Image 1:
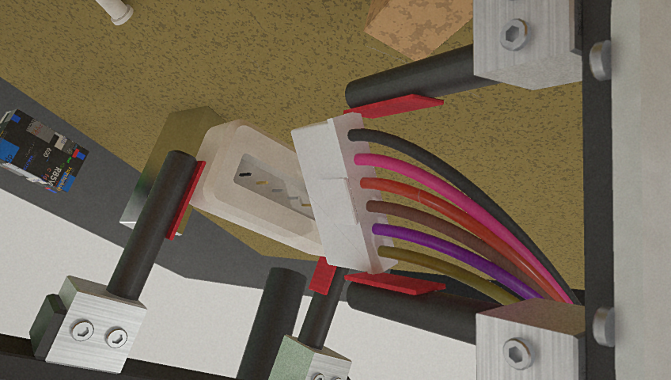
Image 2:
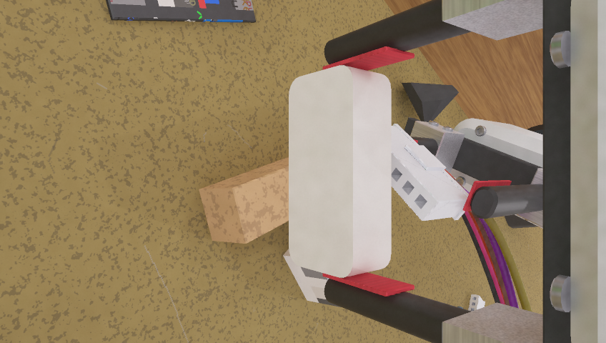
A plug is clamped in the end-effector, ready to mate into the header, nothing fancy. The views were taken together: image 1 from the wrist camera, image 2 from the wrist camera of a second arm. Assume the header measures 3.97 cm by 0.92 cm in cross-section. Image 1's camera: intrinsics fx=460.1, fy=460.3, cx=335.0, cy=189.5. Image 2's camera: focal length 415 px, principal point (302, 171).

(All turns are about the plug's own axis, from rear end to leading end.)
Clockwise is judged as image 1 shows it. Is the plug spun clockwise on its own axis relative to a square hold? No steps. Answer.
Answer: No
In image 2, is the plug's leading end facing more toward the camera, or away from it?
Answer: Toward
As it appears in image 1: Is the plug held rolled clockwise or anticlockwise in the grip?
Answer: Anticlockwise
